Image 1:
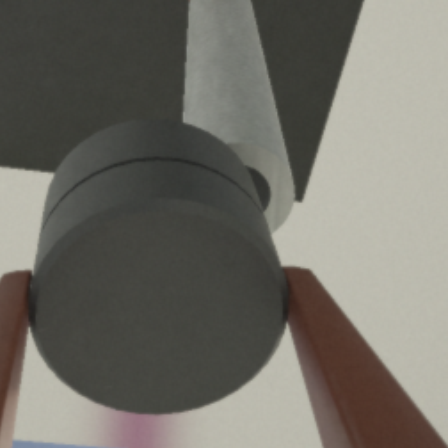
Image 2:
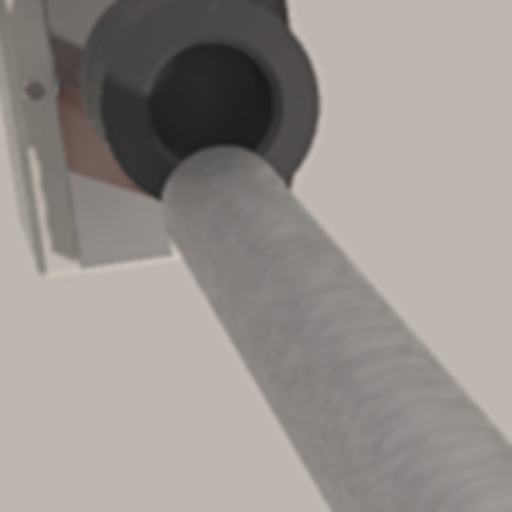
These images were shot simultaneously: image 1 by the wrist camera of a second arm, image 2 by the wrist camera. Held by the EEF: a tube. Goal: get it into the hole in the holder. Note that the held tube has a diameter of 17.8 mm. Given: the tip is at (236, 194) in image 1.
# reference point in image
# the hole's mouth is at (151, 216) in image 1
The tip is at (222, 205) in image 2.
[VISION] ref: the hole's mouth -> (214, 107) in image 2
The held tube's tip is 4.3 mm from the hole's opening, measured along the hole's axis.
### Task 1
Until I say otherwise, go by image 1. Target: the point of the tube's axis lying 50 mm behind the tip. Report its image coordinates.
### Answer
(226, 82)
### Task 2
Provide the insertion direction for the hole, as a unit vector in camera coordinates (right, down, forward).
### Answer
[0.03, 0.37, -0.93]
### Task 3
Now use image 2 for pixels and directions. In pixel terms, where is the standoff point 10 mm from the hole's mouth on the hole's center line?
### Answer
(230, 121)
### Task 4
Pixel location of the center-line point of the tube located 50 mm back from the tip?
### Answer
(332, 356)
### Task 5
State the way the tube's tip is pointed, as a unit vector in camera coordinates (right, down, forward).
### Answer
[-0.43, -0.42, 0.80]
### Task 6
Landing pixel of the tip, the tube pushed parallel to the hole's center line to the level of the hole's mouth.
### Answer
(215, 197)
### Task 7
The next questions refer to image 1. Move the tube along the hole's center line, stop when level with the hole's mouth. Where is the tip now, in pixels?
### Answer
(240, 209)
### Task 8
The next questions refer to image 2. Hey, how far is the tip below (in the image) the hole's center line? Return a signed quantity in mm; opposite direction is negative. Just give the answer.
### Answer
13.4
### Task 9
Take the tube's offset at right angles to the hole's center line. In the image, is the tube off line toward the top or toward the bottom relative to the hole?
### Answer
Toward the bottom
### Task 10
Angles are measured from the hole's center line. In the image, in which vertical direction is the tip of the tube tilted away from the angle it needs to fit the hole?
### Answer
Up
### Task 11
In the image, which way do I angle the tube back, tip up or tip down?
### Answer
Tip down
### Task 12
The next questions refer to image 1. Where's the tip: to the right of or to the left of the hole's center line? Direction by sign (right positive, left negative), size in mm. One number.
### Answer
13.4
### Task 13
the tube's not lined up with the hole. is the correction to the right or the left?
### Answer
to the left
